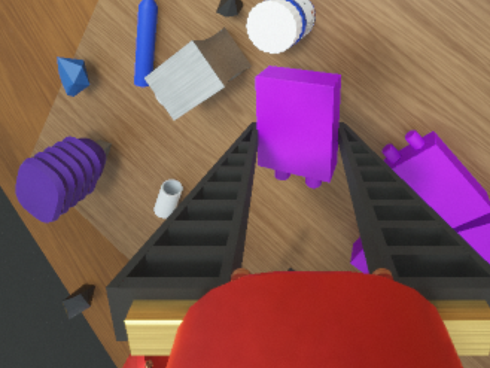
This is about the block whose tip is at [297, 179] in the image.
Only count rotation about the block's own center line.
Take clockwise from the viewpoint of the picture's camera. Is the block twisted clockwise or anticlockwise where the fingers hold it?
clockwise

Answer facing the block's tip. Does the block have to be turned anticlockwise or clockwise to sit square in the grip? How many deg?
clockwise, 20.1°

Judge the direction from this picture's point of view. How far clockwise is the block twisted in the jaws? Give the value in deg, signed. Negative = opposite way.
20.1
